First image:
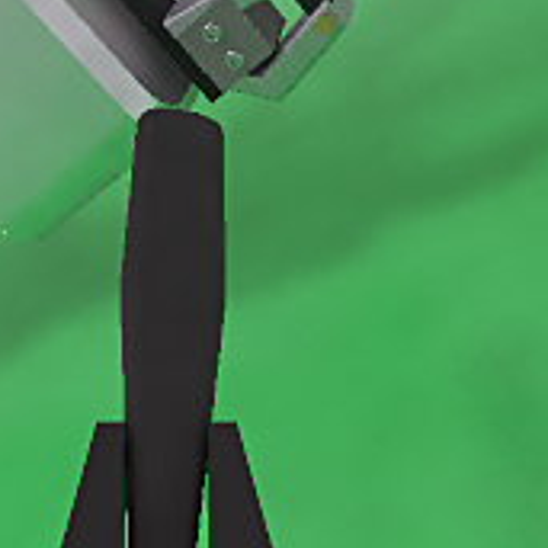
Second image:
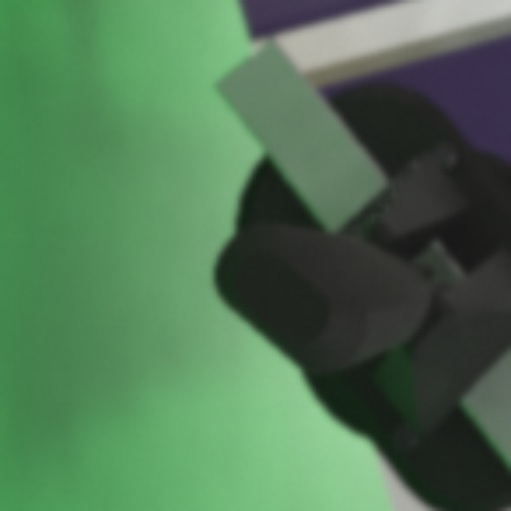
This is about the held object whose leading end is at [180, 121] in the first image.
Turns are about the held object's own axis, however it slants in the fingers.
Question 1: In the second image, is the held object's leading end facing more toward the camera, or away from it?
toward
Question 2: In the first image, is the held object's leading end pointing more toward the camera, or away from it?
away
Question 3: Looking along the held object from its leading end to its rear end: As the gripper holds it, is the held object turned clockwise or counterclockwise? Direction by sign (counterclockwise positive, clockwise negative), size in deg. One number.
10.2
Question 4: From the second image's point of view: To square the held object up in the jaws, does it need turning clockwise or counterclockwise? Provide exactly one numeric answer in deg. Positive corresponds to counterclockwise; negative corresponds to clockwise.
-10.2
